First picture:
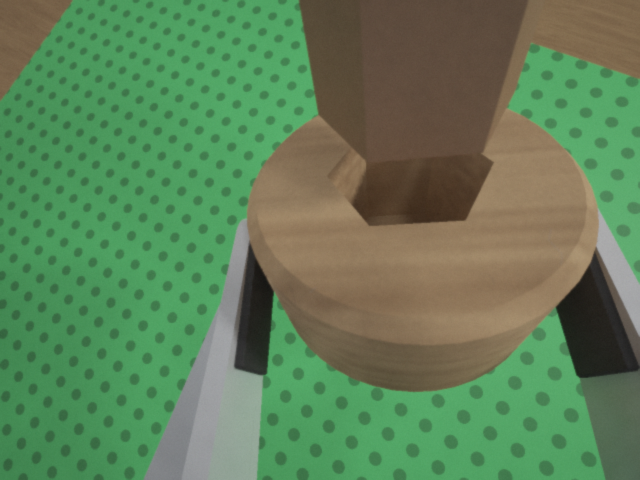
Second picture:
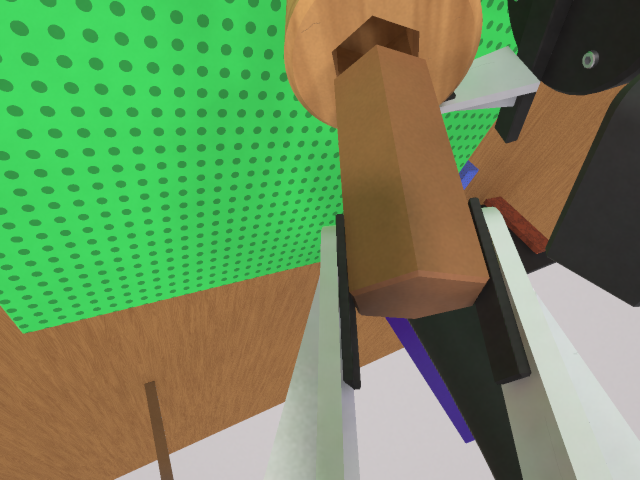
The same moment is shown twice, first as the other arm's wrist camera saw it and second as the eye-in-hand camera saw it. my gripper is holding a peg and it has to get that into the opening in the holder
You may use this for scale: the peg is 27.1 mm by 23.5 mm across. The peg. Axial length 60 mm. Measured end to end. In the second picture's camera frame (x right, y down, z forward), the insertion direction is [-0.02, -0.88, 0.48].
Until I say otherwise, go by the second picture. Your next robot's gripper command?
It's lined up and straight, so slide it straight in.
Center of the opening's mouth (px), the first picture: [407, 169]
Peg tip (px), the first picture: [411, 108]
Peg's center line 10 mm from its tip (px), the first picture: [417, 33]
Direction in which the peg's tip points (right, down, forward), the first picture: [0.15, 0.60, 0.79]
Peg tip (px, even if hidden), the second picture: [379, 90]
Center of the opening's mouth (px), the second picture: [376, 65]
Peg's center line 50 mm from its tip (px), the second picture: [407, 251]
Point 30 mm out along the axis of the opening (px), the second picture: [388, 139]
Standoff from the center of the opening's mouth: 11.2 mm
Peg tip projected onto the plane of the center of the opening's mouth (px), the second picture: [375, 65]
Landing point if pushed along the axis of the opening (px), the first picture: [407, 168]
